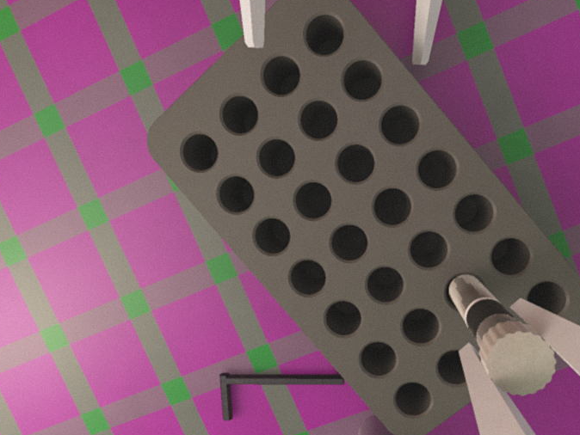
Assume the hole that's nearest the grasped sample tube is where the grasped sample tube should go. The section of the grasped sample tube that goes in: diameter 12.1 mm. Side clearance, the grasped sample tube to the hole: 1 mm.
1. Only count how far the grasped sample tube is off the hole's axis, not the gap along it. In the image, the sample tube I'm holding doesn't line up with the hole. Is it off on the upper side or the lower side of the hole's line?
upper
